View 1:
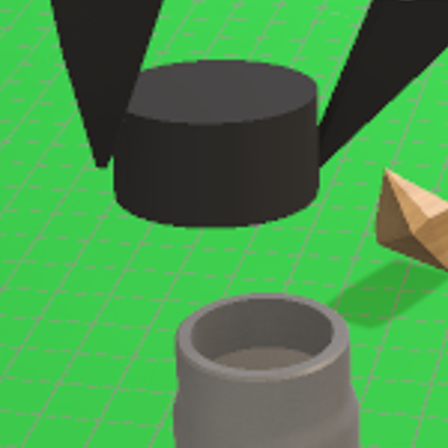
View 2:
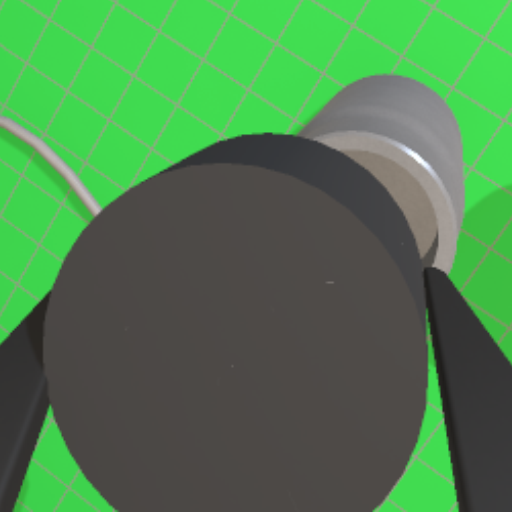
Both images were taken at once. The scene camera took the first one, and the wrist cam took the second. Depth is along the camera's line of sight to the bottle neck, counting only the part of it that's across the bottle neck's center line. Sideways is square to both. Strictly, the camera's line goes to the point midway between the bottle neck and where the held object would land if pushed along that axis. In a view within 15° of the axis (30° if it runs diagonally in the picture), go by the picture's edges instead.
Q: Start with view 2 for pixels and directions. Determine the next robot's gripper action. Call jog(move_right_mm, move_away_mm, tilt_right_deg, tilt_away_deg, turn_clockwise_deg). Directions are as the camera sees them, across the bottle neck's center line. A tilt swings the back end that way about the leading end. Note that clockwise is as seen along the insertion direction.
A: jog(9.2, 1.2, -1, 6, 0)
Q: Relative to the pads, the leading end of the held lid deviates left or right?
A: Right
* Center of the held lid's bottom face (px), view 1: (216, 191)
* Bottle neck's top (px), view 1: (261, 333)
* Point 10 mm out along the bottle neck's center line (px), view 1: (259, 296)
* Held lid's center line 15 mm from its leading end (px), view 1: (214, 131)
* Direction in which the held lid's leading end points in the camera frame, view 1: [0.05, 0.94, 0.34]
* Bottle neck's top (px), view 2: (355, 230)
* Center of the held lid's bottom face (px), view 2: (271, 284)
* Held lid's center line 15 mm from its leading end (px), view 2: (247, 325)
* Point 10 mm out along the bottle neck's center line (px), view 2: (347, 249)
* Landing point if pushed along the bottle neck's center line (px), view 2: (318, 204)
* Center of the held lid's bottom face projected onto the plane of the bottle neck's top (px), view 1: (224, 329)
